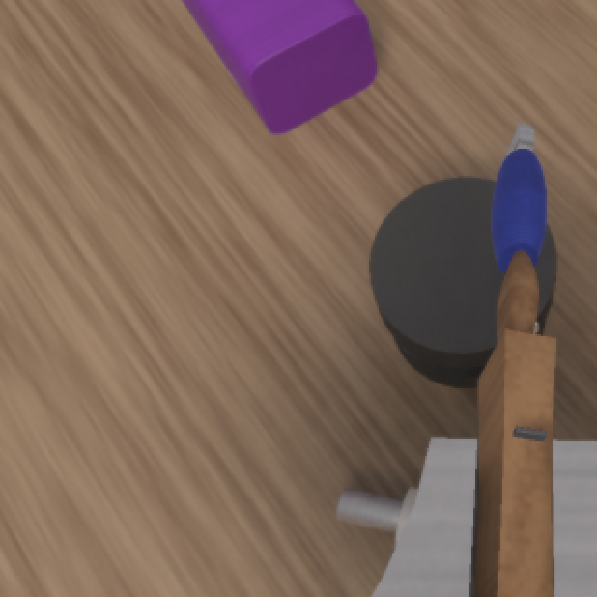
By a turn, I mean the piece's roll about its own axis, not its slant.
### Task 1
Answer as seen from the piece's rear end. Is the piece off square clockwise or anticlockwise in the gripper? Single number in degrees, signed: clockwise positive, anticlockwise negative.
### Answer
16
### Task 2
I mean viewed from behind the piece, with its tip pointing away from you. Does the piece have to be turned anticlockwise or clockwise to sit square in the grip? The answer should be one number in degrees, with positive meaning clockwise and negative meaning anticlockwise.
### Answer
-16
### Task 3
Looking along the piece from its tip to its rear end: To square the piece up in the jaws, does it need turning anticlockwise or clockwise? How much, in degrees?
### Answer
clockwise, 16°
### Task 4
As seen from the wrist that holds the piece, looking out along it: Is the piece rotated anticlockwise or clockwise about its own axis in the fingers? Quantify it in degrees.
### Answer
clockwise, 16°
